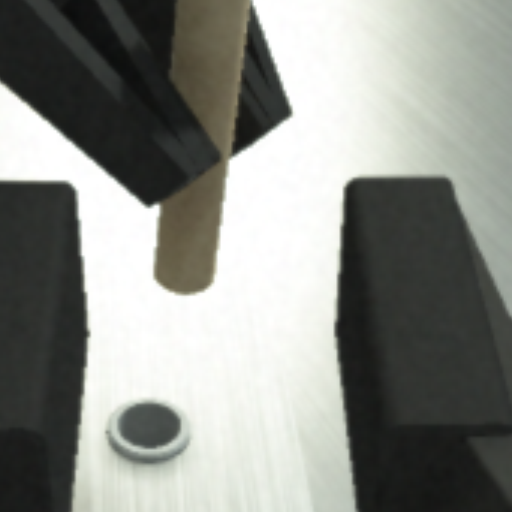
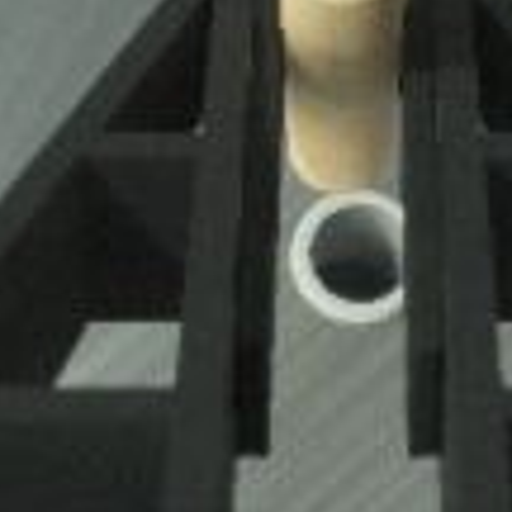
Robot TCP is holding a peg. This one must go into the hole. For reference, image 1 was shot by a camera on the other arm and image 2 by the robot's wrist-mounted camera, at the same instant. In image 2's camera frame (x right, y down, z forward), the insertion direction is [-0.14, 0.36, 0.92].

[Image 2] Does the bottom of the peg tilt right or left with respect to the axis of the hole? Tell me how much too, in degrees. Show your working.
Bottom at (341, 147)
20 mm back along its center line: (342, 53)
If it were straight, that would be at (361, 56)
The difference has a component of 18.7 px left
At about 15.97 px/mm, that's 18.7 / 15.97 = 1.2 mm
Its rear end leans asin(1.2 / 20) = 3° that way, so its bottom points right
Answer: Right, 3°

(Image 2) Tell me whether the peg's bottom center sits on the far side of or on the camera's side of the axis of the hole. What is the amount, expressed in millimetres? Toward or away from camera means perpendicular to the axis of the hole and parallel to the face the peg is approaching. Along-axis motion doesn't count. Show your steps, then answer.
Image 2: bottom at (341, 147), hole at (360, 253)
Image 1: bottom at (183, 282), hole at (149, 424)
Let g be the gap along the axis, d the offset away from image 2's camera, and s the offset to the right in image 2
s ≈ -3.1 mm
In image 2 it looks 6.7 mm out along the axis: 0.26 g + 0.97 d + 0.03 s = 6.7
In image 1 it looks 16.2 mm out along the axis: 0.71 g - 0.54 d - 0.45 s = 16.2
Solving: g = 21.7 mm, d = 1.2 mm
Answer: Far side, 1.2 mm

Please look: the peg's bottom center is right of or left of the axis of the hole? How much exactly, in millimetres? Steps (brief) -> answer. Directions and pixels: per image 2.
Bottom at (341, 147), hole at (360, 253)
Gap along the axis ≈ 21.7 mm
Pushed straight in, it lands at (324, 228)
Its miss has a component of 40.8 px left
Scale that way ≈ 13.03 px/mm
Offset = 40.8 / 13.03 = 3.1 mm
Answer: Left, 3.1 mm
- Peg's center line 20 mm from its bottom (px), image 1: (199, 130)
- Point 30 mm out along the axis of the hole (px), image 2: (390, 140)
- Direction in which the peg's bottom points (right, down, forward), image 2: [-0.08, 0.37, 0.93]
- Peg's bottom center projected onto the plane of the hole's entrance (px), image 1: (175, 419)
